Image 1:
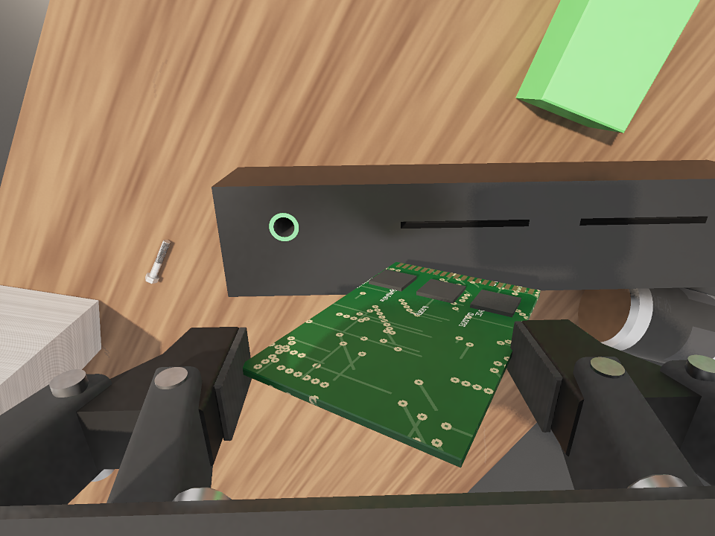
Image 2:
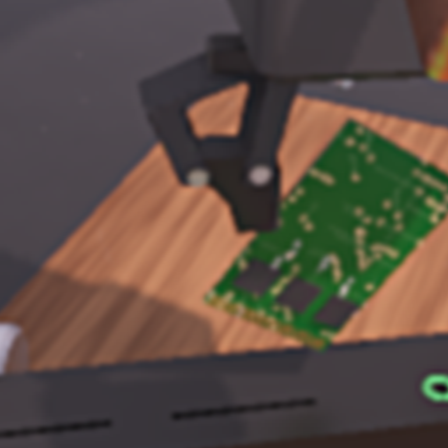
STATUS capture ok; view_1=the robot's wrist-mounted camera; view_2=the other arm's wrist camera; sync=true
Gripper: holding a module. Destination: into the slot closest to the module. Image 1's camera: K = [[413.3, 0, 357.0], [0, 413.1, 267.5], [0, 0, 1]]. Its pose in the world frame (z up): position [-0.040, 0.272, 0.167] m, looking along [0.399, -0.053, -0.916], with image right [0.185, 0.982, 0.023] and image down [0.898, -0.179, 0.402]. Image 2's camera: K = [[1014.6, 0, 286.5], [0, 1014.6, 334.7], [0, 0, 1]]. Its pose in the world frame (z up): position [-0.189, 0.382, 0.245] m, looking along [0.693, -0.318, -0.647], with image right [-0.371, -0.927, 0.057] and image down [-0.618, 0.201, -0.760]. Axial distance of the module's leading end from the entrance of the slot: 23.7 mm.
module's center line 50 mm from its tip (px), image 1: (380, 360)

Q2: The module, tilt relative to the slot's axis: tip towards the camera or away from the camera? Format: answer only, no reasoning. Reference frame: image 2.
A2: towards

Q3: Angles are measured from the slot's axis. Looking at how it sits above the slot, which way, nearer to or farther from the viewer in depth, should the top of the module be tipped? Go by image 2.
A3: Toward the viewer

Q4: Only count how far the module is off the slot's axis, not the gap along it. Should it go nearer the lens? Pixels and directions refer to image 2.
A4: Yes
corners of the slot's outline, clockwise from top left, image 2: (171, 413), (315, 398), (317, 404), (172, 419)

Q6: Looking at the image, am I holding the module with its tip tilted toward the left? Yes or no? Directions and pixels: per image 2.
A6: Yes
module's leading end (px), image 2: (264, 326)
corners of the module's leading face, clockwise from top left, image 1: (397, 261), (539, 289), (538, 295), (396, 266)
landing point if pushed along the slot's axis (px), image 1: (444, 248)
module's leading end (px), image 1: (462, 277)

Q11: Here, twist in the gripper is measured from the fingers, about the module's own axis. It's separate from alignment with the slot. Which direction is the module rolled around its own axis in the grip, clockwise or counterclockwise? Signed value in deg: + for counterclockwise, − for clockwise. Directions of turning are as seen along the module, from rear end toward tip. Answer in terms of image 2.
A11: -1.0
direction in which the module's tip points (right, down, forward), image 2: [-0.58, 0.66, 0.48]
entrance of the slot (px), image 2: (245, 408)

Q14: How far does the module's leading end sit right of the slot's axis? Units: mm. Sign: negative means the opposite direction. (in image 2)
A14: +4.4
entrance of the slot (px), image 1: (465, 224)
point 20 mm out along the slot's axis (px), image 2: (247, 357)
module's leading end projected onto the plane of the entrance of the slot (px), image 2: (260, 387)
